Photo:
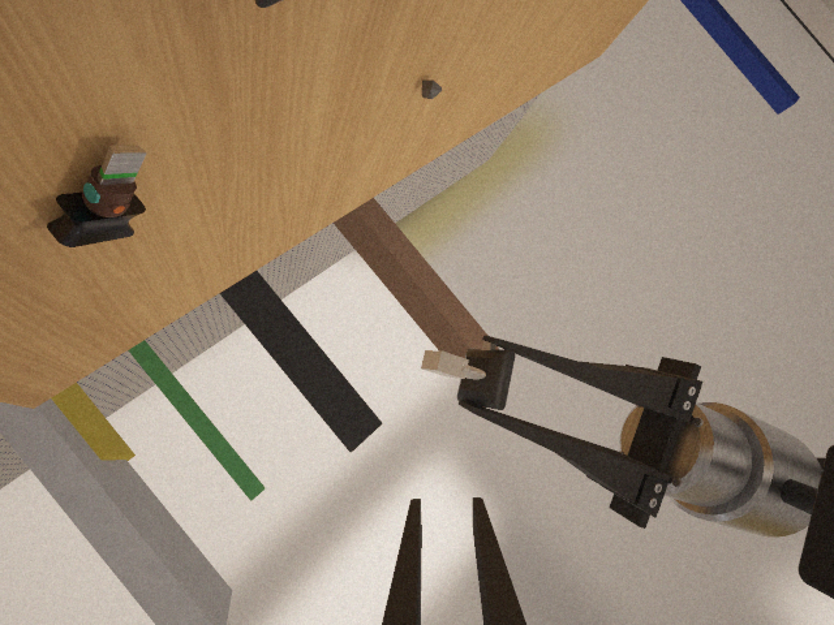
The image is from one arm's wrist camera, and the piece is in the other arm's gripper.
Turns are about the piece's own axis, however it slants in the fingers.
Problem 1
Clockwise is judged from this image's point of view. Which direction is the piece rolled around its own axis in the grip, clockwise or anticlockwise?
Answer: Anticlockwise
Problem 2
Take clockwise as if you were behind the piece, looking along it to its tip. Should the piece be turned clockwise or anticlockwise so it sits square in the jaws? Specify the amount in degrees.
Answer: Anticlockwise, 11.0 deg
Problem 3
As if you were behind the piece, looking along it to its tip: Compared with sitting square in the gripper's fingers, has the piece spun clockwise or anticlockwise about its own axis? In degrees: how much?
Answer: Clockwise, 11.0 deg
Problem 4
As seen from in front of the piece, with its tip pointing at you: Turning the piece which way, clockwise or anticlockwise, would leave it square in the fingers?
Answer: Clockwise
